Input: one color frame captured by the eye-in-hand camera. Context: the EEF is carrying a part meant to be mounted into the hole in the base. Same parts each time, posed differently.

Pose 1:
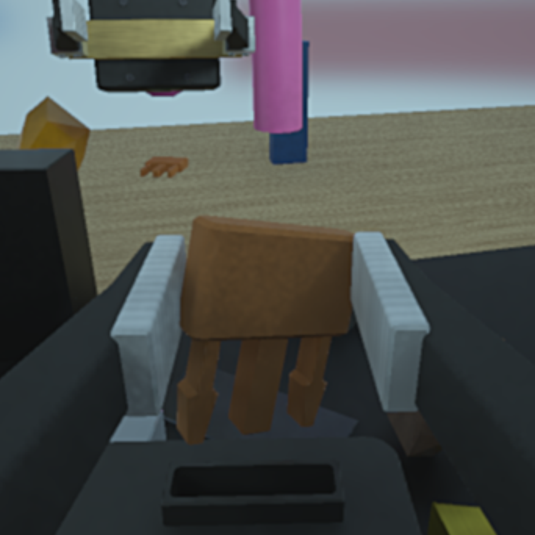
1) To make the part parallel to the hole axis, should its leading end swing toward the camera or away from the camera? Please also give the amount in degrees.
Away, 14 degrees

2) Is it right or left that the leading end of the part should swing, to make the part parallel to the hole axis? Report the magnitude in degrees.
Right, 12 degrees

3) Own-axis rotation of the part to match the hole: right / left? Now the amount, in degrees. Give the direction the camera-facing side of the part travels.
Left, 29 degrees

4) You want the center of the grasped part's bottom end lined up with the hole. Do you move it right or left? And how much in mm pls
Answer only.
Right, 0.6 mm
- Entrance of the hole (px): [253, 479]
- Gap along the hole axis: 8.8 mm

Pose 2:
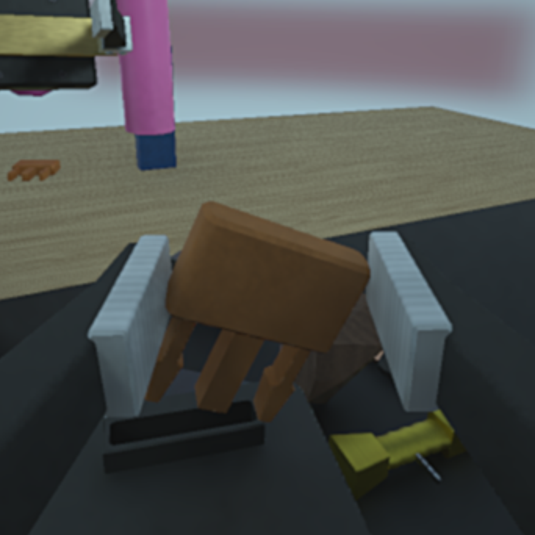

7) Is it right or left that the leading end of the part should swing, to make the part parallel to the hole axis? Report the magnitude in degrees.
Right, 23 degrees

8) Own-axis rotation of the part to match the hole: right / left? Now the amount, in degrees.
Right, 1 degree

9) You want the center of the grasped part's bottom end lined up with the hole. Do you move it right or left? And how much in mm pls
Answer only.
Left, 5.4 mm
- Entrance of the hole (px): [184, 421]
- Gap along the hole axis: 9.1 mm

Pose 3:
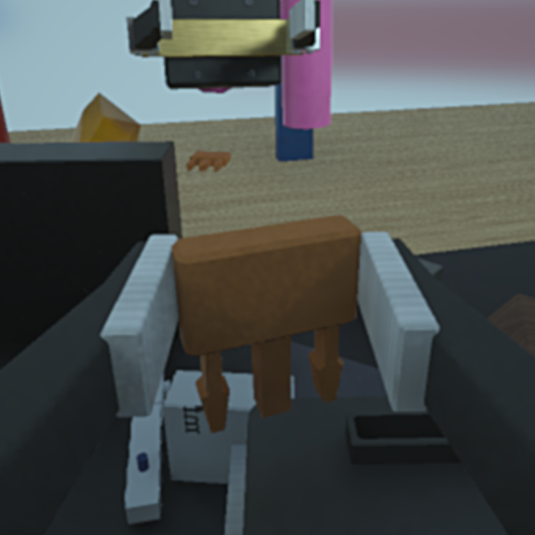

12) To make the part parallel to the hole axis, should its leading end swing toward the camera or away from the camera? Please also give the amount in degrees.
0 degrees

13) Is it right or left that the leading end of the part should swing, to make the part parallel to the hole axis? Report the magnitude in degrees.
0 degrees

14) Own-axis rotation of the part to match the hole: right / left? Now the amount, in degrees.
Left, 19 degrees

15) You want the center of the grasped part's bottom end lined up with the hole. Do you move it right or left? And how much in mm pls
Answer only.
Right, 33.7 mm
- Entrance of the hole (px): [426, 425]
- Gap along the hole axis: 8.0 mm

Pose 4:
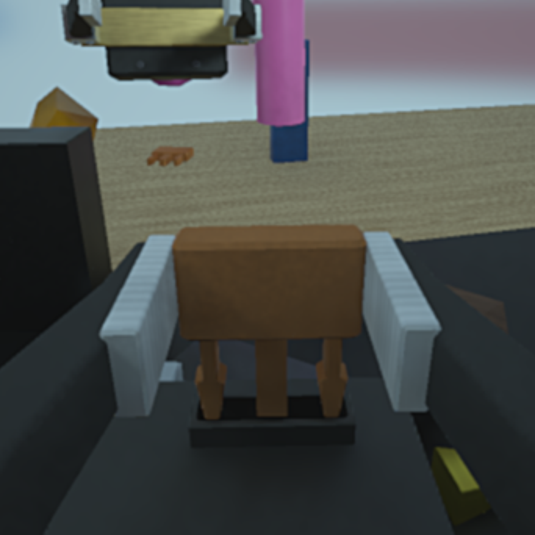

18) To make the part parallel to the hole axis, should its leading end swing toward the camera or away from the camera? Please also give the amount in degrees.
0 degrees

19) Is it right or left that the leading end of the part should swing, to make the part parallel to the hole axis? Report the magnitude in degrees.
0 degrees

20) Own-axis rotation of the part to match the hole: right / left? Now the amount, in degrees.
0 degrees

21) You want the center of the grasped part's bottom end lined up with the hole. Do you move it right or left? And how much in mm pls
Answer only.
0.0 mm
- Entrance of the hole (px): [271, 407]
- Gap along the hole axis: 0.1 mm

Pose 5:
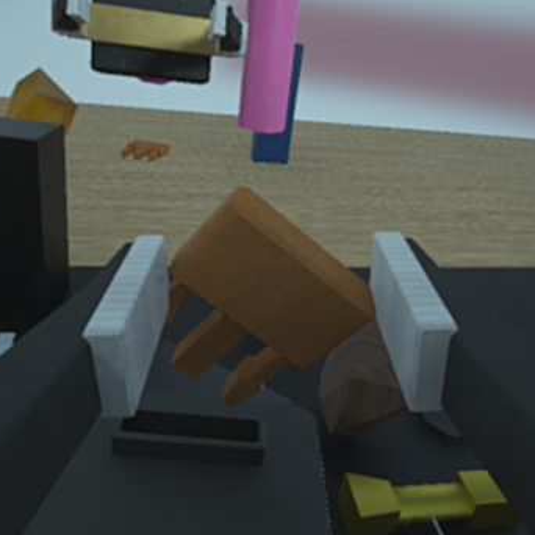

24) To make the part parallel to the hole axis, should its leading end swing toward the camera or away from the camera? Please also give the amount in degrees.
Toward, 14 degrees

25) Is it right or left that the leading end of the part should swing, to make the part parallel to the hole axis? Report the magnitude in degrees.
Right, 32 degrees

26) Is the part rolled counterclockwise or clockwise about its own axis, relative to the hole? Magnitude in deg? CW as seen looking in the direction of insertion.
Clockwise, 4 degrees

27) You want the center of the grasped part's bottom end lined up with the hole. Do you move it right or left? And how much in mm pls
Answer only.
Right, 2.7 mm
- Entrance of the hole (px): [191, 425]
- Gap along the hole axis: 18.4 mm

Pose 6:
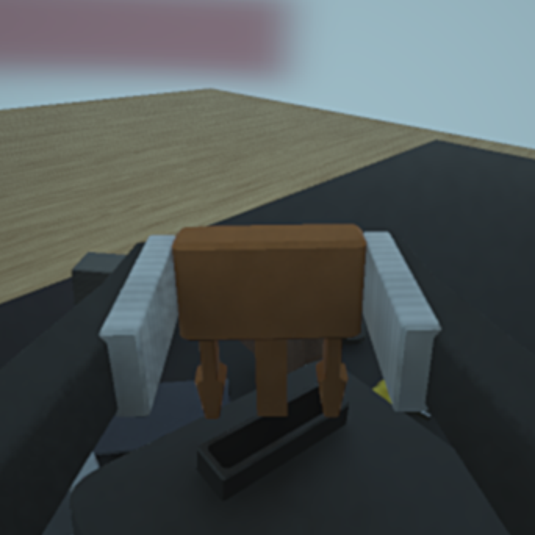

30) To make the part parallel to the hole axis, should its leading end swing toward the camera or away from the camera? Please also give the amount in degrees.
0 degrees

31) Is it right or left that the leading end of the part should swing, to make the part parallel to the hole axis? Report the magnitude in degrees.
Left, 4 degrees

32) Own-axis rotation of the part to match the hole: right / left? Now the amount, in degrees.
Right, 38 degrees

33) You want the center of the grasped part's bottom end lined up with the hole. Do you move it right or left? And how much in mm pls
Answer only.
Right, 1.5 mm
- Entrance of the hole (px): [278, 423]
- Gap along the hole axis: 2.8 mm

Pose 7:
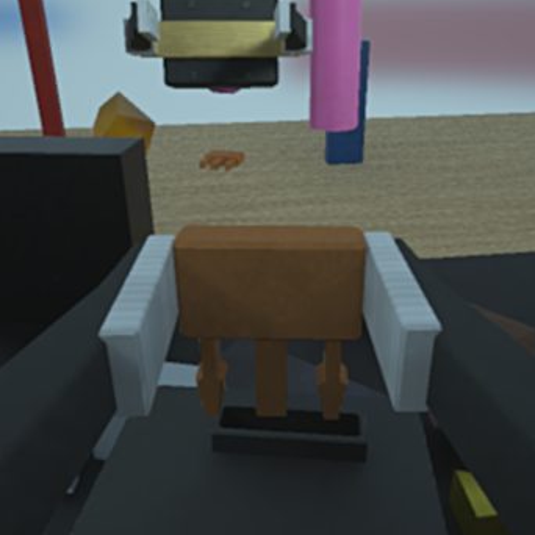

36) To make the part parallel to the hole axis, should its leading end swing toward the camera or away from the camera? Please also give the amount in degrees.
0 degrees

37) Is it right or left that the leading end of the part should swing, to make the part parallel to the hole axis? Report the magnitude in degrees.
0 degrees

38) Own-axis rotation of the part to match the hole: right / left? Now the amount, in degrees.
Left, 3 degrees

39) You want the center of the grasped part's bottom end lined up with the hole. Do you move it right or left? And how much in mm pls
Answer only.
Right, 3.9 mm
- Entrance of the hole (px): [289, 420]
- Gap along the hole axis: 7.9 mm

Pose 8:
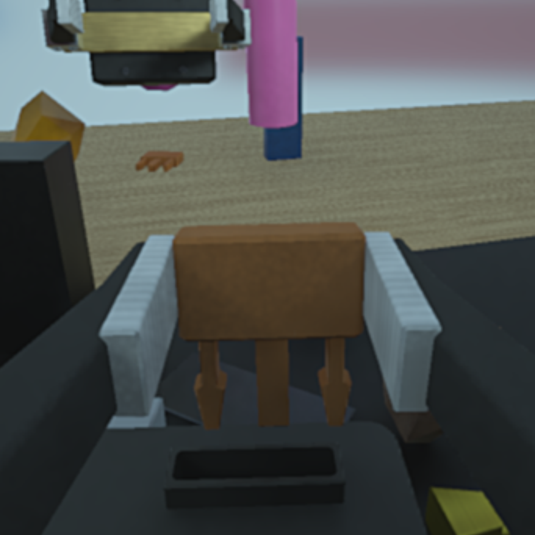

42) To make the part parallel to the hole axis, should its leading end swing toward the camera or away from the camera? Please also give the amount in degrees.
Away, 8 degrees

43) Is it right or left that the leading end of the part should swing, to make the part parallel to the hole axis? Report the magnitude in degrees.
0 degrees

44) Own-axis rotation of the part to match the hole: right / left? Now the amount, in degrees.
Right, 1 degree

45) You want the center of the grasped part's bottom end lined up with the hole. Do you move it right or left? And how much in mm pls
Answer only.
Left, 4.0 mm
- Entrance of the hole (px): [254, 462]
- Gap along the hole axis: 4.8 mm
